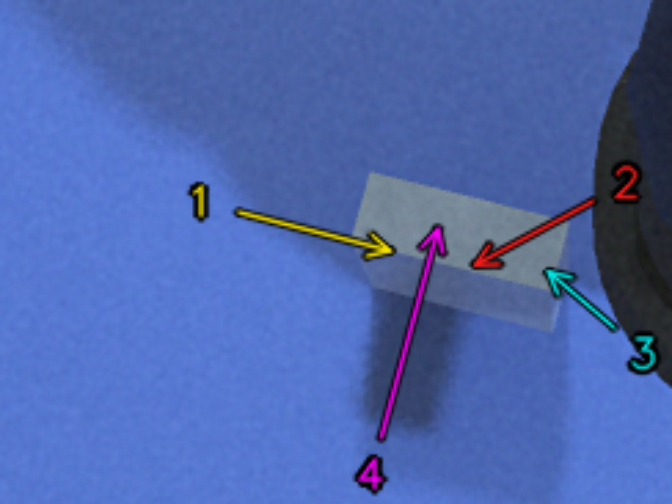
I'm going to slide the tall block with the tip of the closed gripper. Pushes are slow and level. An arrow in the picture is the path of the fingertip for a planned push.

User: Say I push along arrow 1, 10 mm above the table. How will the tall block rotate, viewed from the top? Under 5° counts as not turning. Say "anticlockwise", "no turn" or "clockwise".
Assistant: no turn
